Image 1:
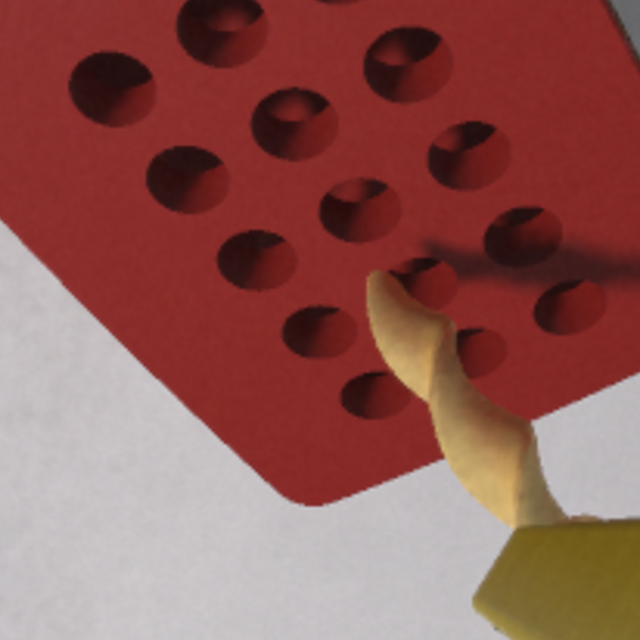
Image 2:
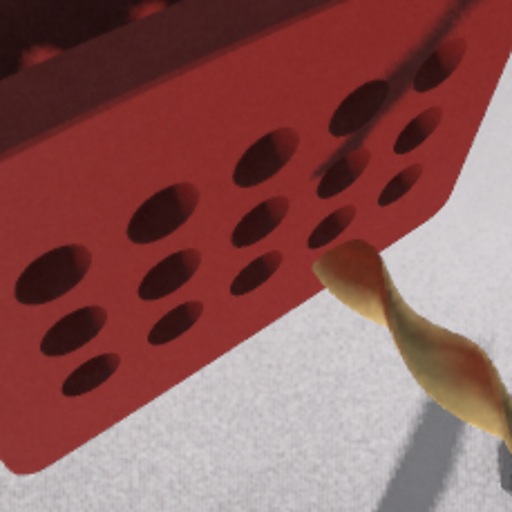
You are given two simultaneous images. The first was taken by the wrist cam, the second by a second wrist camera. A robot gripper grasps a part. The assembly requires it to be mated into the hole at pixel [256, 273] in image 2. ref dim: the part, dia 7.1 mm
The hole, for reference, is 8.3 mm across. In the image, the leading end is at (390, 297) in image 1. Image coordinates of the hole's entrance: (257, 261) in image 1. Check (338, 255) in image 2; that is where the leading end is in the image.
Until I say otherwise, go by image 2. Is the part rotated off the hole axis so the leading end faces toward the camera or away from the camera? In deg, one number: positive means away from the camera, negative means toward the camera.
19
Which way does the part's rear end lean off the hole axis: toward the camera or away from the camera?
toward
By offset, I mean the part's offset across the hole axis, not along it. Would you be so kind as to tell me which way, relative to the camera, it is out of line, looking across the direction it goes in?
Toward the camera
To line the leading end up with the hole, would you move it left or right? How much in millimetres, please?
8.9 mm left
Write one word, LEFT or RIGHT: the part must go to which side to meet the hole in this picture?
LEFT
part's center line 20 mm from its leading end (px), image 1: (464, 407)
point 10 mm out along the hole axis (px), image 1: (255, 329)
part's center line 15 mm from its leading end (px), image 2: (421, 338)
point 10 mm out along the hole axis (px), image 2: (305, 333)
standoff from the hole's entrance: 8.4 mm
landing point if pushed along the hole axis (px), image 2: (293, 202)
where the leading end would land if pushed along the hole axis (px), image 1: (383, 241)
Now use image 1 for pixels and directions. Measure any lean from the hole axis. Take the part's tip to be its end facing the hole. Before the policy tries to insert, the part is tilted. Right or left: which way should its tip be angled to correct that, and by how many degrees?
Right, 13 degrees
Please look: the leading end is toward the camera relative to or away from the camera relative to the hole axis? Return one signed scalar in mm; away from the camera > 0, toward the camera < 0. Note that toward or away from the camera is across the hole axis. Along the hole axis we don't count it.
-2.0
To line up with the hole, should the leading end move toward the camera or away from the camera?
away
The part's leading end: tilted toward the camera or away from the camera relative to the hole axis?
away
